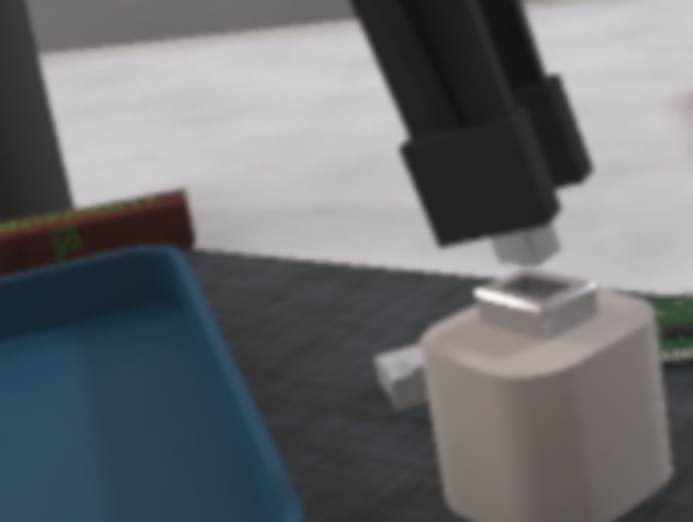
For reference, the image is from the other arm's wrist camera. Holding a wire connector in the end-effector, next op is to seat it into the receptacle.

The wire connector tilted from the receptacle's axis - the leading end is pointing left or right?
Right
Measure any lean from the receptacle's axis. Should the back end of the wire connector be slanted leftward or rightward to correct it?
It should be slanted rightward.
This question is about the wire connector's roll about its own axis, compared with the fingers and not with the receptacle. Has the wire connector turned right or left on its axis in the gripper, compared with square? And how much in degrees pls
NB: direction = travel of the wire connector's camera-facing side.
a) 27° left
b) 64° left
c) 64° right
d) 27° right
a
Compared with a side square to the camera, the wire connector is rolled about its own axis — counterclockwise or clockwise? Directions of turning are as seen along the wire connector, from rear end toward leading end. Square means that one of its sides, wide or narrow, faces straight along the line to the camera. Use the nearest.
Counterclockwise
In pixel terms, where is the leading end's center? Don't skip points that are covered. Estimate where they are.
[530, 257]
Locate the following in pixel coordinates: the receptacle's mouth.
[534, 286]
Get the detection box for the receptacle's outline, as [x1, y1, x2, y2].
[496, 273, 573, 300]
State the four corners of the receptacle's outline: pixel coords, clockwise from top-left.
[496, 287], [526, 273], [573, 285], [543, 300]
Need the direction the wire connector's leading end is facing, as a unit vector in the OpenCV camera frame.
[0.33, 0.90, 0.27]
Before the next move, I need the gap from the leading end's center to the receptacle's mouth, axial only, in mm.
5 mm
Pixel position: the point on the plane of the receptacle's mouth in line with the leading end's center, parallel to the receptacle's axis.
[534, 286]
